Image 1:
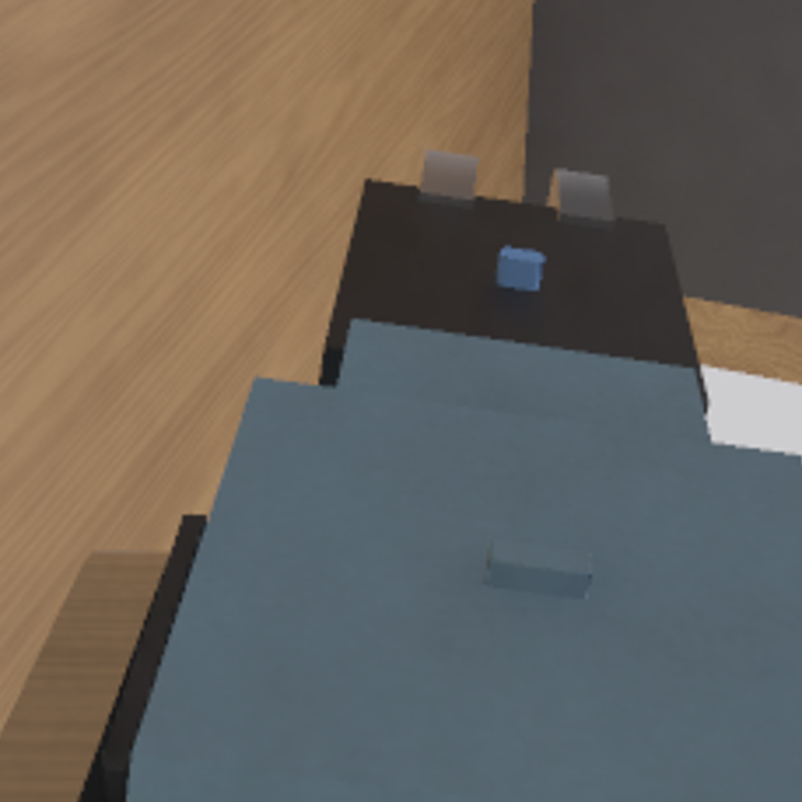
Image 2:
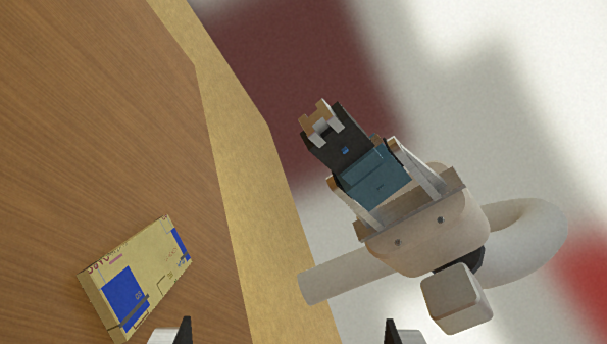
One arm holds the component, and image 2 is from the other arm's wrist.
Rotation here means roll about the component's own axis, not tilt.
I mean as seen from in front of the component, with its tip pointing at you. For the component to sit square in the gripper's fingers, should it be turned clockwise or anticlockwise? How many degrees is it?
Clockwise, 9°

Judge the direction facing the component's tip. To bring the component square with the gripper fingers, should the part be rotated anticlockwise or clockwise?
Clockwise

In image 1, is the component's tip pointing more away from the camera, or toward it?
Away
